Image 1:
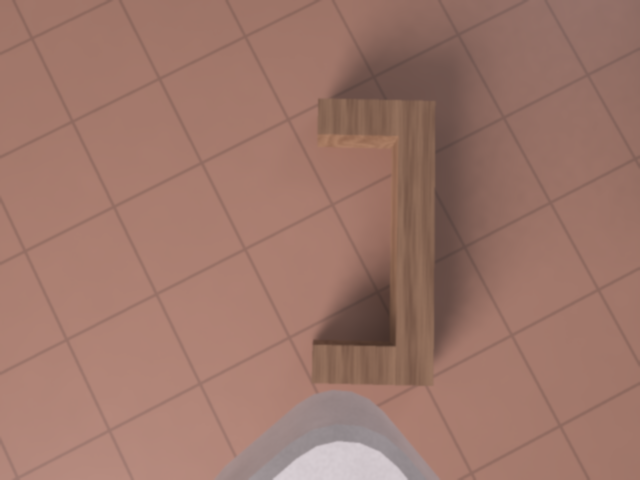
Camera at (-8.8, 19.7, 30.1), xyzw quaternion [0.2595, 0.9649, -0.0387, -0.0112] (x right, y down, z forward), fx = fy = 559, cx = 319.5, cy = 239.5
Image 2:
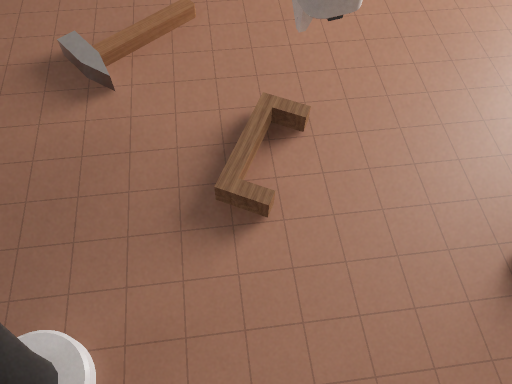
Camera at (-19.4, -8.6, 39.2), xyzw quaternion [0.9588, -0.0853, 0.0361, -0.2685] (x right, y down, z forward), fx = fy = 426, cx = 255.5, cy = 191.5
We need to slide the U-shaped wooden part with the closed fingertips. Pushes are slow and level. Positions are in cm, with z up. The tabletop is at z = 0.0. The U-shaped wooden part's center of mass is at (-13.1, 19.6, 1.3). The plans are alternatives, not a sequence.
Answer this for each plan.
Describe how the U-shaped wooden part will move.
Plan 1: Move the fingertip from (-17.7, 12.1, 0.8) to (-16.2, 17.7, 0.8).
It slides, and turns clockwise by about 10° (seen from above).
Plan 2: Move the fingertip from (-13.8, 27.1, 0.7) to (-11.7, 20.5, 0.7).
It slides, and turns clockwise by about 25° (seen from above).
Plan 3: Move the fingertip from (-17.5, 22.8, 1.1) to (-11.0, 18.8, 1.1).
It slides, and turns clockwise by about 20° (seen from above).
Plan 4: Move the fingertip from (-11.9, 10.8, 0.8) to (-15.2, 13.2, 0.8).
It slides, and turns clockwise by about 15° (seen from above).
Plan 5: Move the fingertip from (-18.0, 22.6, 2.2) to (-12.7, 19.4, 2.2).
It slides along with almost no turn.
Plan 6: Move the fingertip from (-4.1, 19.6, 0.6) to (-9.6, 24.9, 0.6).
It slides, and turns counterclockwise by about 25° (seen from above).
